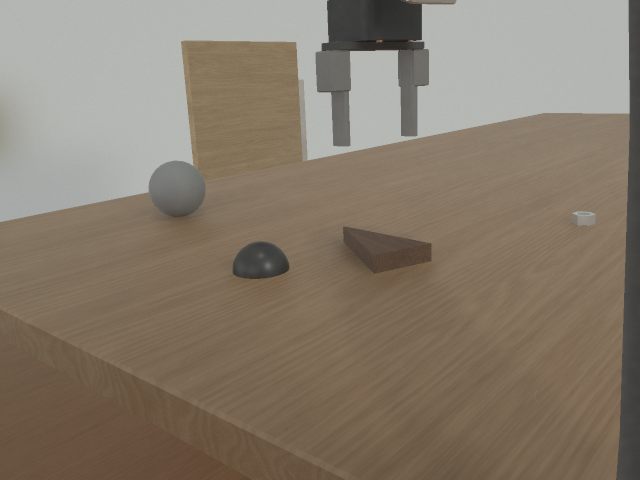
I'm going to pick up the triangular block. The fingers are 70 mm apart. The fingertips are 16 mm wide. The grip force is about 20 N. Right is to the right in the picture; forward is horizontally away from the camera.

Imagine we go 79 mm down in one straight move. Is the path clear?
Yes
